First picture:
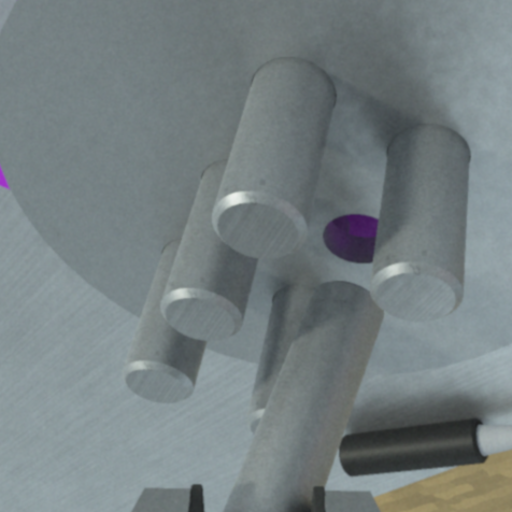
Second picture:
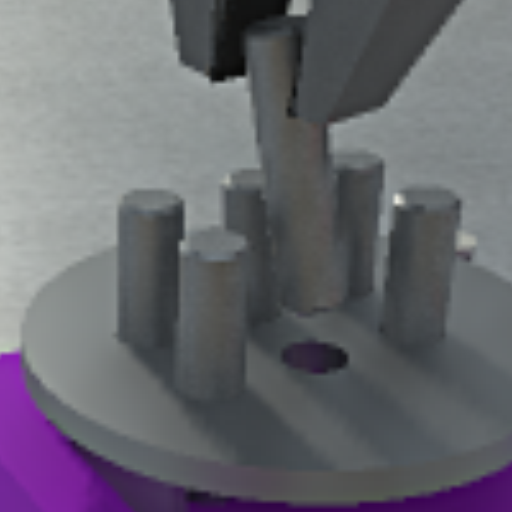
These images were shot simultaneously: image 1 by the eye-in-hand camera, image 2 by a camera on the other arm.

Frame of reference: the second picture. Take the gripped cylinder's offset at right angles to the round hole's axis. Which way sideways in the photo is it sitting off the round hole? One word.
left
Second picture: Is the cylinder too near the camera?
Yes
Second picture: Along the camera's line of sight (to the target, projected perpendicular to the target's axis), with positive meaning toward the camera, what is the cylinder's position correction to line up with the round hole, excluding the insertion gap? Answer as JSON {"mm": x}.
{"mm": -1.4}
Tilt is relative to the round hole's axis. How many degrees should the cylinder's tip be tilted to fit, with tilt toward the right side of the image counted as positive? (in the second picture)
-11°
